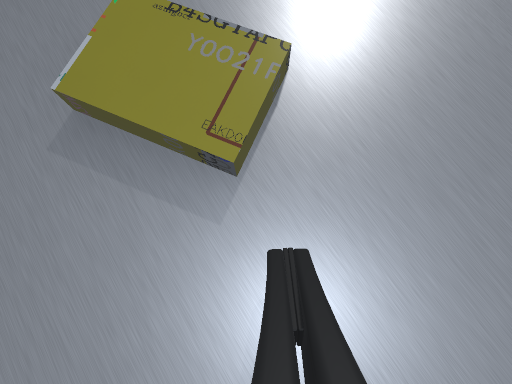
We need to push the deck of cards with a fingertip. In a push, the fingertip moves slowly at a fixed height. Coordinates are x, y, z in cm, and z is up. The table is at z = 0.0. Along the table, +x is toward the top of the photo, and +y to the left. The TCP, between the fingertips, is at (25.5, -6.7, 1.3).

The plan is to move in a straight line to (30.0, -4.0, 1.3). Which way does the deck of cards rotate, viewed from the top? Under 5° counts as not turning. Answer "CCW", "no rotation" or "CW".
no rotation

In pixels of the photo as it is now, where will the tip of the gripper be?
(216, 142)
